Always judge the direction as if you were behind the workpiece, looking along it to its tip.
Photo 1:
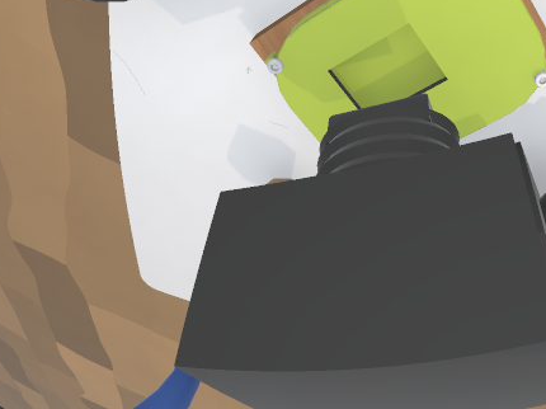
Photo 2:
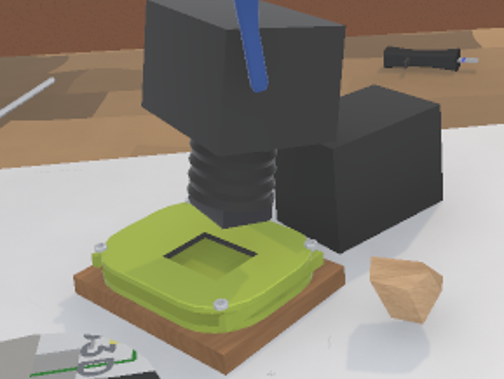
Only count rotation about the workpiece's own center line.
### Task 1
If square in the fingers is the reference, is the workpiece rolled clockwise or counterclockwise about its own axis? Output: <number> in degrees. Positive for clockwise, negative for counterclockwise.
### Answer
-18
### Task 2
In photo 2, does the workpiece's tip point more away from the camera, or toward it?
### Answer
away
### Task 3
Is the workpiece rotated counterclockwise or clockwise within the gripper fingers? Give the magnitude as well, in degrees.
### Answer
18° counterclockwise
